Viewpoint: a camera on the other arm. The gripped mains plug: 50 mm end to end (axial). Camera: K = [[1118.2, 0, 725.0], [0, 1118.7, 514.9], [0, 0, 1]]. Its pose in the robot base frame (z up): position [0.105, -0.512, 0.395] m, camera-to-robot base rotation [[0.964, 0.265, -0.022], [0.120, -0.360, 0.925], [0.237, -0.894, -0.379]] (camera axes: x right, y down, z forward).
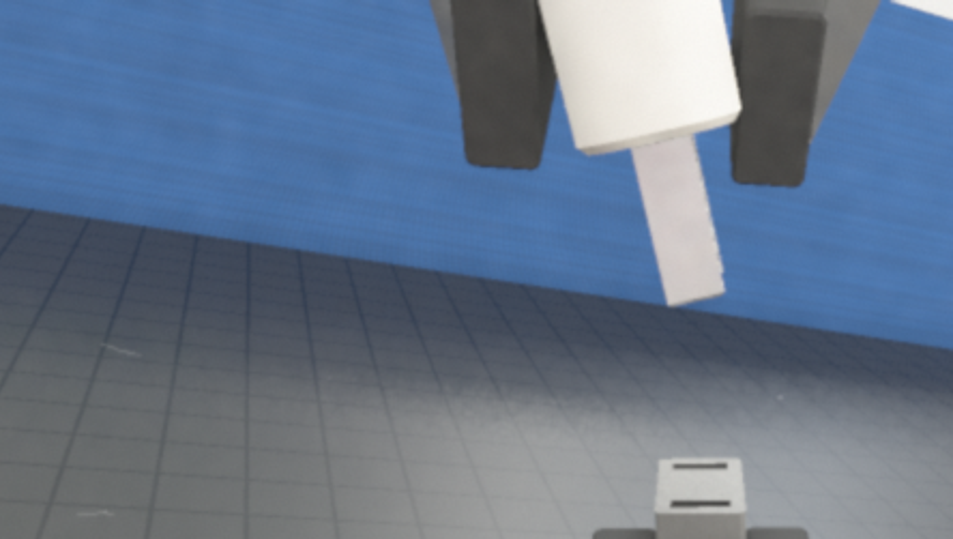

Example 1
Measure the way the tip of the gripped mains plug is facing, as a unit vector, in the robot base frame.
[0.44, 0.04, -0.90]
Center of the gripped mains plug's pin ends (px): (697, 289)
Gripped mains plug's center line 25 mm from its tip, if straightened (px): (695, 54)
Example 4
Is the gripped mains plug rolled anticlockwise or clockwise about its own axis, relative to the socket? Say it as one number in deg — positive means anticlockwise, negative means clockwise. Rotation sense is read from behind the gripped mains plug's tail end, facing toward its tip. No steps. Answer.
0
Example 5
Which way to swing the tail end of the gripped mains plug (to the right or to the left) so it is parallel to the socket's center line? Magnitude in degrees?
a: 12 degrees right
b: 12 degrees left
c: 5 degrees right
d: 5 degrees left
a
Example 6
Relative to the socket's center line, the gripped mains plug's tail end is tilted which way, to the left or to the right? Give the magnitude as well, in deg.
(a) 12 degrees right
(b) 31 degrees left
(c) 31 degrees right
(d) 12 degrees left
d
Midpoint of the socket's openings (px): (700, 484)
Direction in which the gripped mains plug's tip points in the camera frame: [0.21, 0.90, 0.37]
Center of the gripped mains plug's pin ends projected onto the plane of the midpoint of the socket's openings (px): (698, 482)
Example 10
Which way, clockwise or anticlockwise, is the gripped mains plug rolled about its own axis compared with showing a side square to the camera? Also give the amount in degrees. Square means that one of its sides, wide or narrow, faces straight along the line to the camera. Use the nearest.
Clockwise, 3 degrees
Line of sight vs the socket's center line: 69 degrees
